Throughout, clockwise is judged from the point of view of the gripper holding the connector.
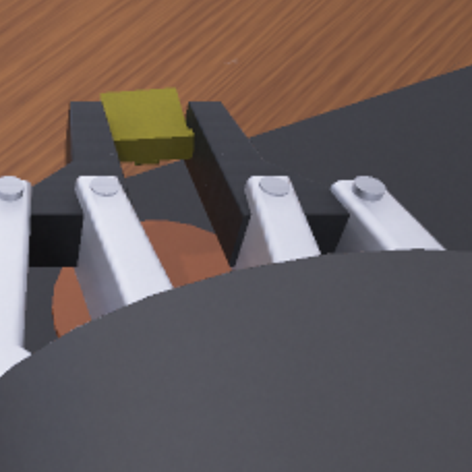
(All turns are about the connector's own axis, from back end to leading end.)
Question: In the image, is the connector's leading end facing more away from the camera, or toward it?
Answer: away
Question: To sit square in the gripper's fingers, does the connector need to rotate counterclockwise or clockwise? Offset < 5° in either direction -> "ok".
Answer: clockwise
